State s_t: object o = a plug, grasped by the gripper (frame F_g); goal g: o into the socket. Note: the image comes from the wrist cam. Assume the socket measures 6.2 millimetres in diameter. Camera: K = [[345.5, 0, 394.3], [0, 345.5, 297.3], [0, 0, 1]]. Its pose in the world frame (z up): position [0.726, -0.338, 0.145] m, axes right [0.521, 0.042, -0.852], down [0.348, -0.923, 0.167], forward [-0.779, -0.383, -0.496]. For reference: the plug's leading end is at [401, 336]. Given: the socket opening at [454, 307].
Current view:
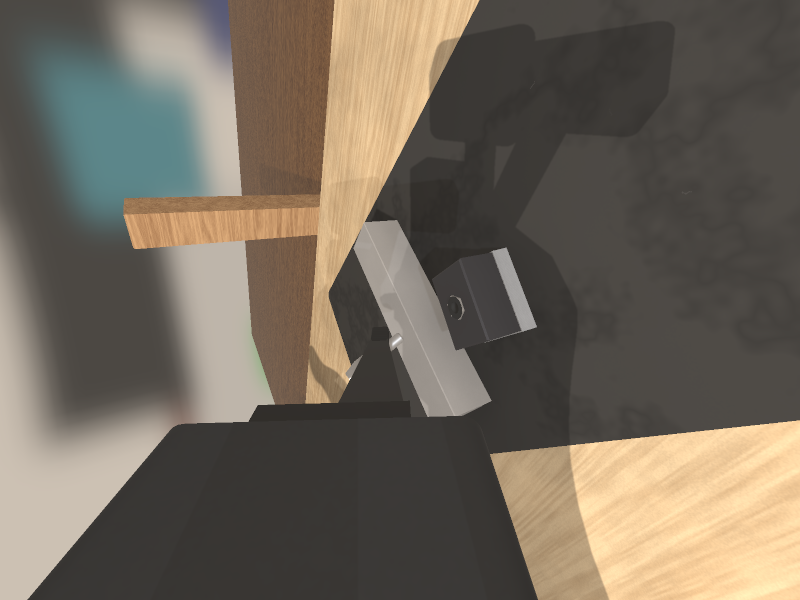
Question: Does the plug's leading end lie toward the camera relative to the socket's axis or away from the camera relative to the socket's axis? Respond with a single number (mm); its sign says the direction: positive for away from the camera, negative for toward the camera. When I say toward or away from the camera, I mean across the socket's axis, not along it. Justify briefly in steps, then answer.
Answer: Tip at [401, 336], socket at [454, 307]
Gap along the axis ≈ 29.0 mm
Pushed straight in, it lands at [447, 323]
Its miss has a component of 11.2 px away from the camera
Scale that way ≈ 1.03 px/mm
Offset = 11.2 / 1.03 = 10.9 mm
Answer: 10.9

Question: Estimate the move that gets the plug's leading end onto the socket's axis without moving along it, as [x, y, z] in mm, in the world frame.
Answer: [5.2, 11.9, 1.0]

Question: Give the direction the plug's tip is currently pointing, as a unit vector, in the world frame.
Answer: [0.05, 0.53, -0.85]

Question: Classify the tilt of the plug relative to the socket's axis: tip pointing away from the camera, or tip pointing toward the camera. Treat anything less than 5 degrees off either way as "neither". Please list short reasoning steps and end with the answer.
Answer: If it were straight, the plug would be seen about 66° from end-on
It's seen about 83° from end-on
Its tail end leans 83 - 66 = 17° away from the camera, so its tip points toward the camera
Answer: Toward

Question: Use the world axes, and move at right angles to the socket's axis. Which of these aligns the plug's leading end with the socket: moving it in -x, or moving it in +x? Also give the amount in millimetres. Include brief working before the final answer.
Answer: Move down in the image ≈ -7.2 mm, along [0.54, -0.84, -0.01]
Move away from the camera ≈ -10.9 mm, along [-0.84, -0.53, -0.09]
x: -7.2 × 0.54 + -10.9 × -0.84 = 5.3 mm
Answer: +x, 5.3 mm

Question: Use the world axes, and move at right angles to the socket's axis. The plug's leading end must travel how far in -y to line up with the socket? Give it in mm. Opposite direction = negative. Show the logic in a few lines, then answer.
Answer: Move down in the image ≈ -7.2 mm, along [0.54, -0.84, -0.01]
Move away from the camera ≈ -10.9 mm, along [-0.84, -0.53, -0.09]
y: -7.2 × -0.84 + -10.9 × -0.53 = 11.8 mm
Answer: -11.8

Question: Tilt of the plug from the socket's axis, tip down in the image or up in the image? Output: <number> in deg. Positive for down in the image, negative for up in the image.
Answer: -24

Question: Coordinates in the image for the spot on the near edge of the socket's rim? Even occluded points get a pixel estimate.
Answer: [458, 306]

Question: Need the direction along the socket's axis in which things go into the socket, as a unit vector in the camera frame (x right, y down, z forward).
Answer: [0.89, -0.19, 0.42]

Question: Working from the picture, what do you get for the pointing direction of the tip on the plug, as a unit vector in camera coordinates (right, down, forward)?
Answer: [0.77, -0.61, 0.18]

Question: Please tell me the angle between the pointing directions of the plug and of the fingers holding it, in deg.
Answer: 68 degrees

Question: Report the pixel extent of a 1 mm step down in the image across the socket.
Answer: 1.9

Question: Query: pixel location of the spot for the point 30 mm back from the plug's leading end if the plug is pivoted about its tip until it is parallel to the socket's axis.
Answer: [346, 351]

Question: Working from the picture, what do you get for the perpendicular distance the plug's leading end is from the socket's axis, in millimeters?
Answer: 13.1 mm
